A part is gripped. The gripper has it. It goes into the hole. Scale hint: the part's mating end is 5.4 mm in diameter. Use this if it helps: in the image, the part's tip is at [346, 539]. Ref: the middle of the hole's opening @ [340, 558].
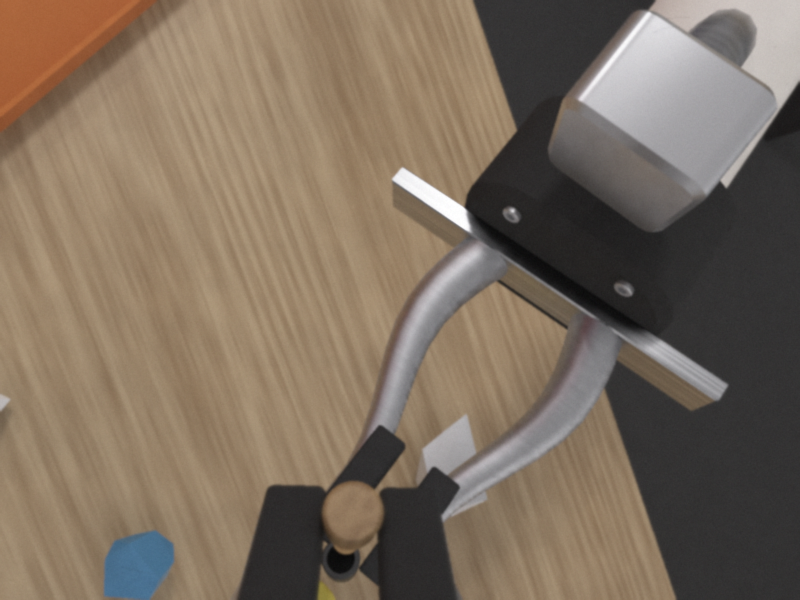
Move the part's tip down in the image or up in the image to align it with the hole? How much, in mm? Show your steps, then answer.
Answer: Tip at [346, 539], hole at [340, 558]
Gap along the axis ≈ 28.0 mm
Pushed straight in, it lands at [346, 549]
Its miss has a component of 8.5 px up in the image
Scale that way ≈ 4.64 px/mm
Offset = 8.5 / 4.64 = 1.8 mm
So: 1.8 mm down

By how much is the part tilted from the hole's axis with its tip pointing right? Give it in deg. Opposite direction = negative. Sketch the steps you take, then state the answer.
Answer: Tip at [346, 539]
30 mm back along its center line: [350, 522]
If it were straight, that would be at [346, 522]
The difference has a component of 4.6 px right
At about 6.6 px/mm, that's 4.6 / 6.6 = 0.7 mm
Its back end leans asin(0.7 / 30) = 1° that way, so its tip points left
So: -1
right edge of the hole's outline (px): [355, 558]
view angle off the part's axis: 5°
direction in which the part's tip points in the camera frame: [-0.09, 0.41, 0.91]
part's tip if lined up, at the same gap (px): [339, 549]
